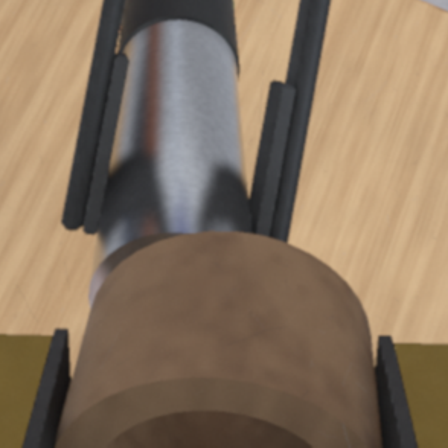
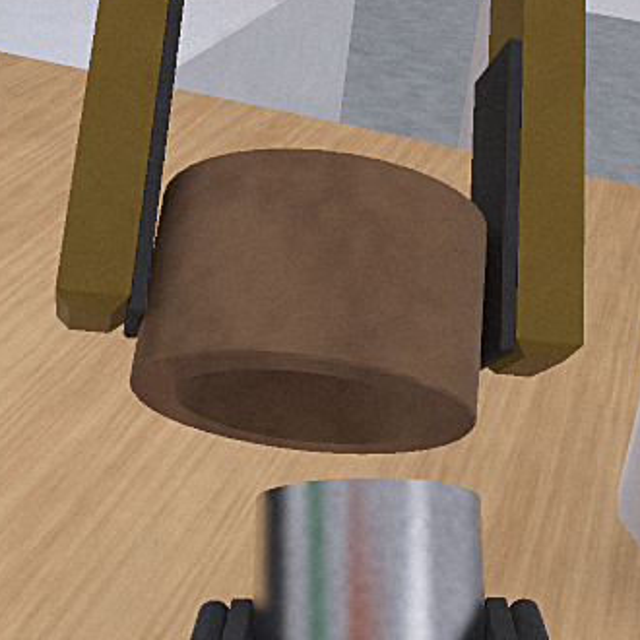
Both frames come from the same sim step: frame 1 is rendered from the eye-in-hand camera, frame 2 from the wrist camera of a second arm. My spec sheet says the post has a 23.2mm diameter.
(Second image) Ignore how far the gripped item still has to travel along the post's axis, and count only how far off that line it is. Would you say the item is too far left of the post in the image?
Yes
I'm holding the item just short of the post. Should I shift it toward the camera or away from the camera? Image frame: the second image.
I should shift it away from the camera.
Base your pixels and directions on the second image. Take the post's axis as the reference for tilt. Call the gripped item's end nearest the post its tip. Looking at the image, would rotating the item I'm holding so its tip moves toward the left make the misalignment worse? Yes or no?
Yes
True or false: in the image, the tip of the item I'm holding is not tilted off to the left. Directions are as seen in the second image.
False
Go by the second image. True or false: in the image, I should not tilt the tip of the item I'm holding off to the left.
True
